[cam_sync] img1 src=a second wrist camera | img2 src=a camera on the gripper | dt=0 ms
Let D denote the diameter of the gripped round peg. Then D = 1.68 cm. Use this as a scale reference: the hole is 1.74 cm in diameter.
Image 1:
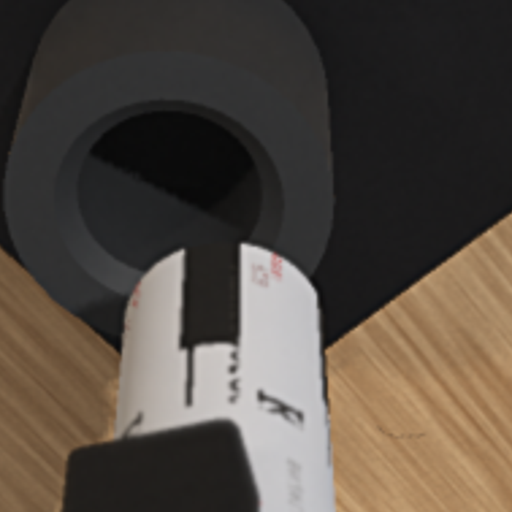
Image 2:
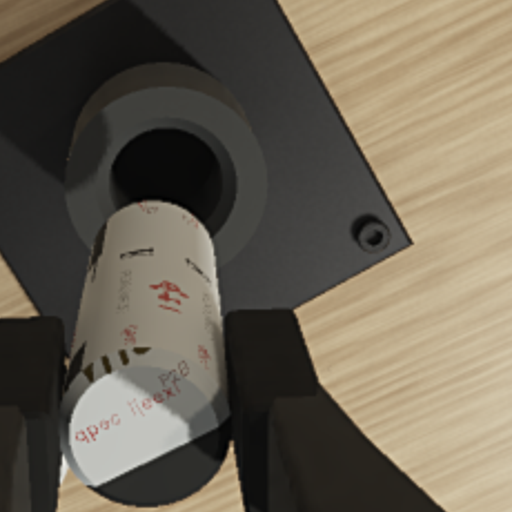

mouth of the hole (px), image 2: [166, 186]
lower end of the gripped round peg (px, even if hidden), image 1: [224, 319]
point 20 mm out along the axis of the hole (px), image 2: [170, 226]
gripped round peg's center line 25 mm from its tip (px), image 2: [149, 328]
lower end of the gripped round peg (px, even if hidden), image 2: [152, 257]
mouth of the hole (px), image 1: [168, 206]
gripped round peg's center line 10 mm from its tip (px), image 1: [223, 388]
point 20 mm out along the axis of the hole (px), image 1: [157, 321]
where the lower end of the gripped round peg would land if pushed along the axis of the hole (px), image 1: [228, 218]
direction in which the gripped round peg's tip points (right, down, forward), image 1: [0.01, -0.62, 0.78]

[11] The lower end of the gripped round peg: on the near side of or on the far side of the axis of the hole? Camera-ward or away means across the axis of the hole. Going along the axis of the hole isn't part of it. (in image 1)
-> far side

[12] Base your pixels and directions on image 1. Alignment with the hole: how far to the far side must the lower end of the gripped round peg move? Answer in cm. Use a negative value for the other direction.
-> -0.08

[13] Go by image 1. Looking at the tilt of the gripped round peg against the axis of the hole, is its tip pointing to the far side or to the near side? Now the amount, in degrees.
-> 2° to the near side
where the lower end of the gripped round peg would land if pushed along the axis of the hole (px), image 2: [150, 219]
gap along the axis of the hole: 1.77 cm
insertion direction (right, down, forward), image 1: [0.02, -0.60, 0.80]
